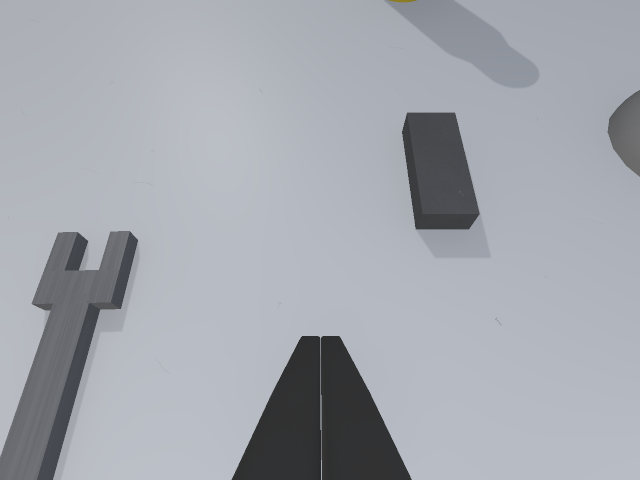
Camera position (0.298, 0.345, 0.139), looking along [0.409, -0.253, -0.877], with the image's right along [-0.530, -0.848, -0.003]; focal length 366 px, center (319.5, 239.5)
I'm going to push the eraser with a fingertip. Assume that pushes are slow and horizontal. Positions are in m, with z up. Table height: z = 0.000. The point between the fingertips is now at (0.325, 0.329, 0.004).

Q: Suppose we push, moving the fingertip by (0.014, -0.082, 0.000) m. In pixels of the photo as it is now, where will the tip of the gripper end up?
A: (462, 212)

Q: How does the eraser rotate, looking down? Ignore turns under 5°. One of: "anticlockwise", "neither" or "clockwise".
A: anticlockwise
